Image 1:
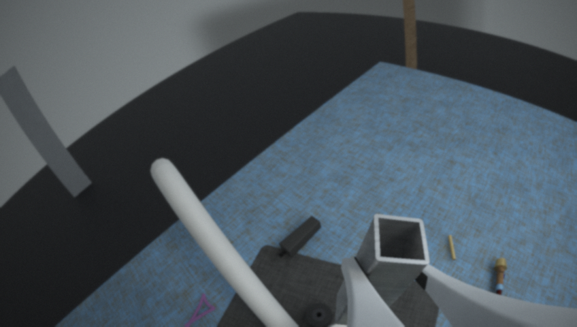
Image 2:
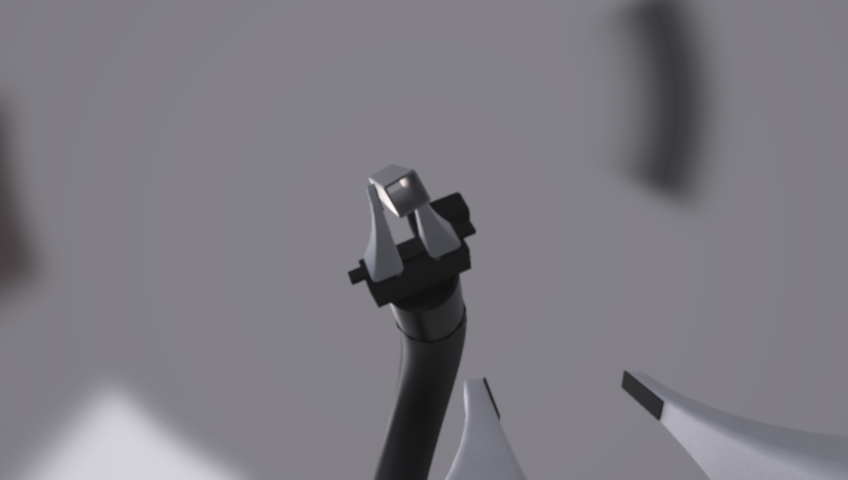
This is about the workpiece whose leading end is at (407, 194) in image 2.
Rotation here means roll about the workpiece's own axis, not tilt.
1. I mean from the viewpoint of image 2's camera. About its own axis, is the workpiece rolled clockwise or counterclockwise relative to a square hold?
counterclockwise

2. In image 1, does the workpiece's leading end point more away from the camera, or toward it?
away

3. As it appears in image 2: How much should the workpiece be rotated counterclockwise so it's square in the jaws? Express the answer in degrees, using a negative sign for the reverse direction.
-8.4

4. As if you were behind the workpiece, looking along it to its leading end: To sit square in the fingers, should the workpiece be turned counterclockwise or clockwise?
counterclockwise
